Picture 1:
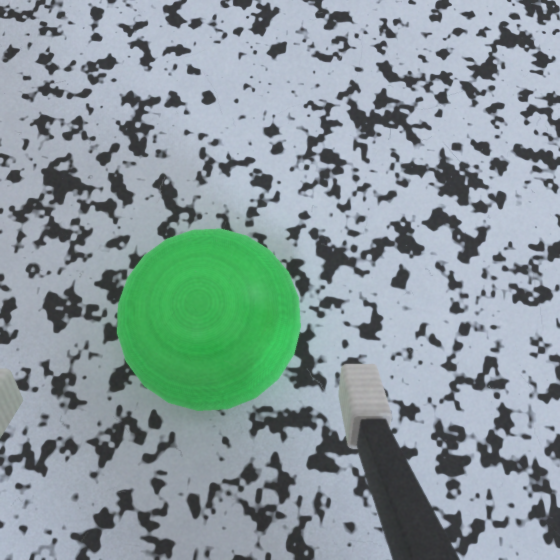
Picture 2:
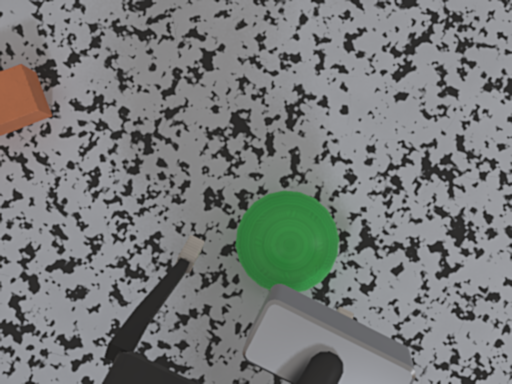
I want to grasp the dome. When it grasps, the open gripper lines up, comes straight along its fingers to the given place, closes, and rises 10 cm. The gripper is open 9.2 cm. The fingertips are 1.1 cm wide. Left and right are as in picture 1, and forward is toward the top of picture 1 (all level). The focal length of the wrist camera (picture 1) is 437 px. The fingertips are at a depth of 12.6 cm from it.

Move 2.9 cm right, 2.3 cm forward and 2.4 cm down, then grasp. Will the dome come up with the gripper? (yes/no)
no

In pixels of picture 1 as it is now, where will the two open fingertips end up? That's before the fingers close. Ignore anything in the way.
(148, 316) and (408, 314)
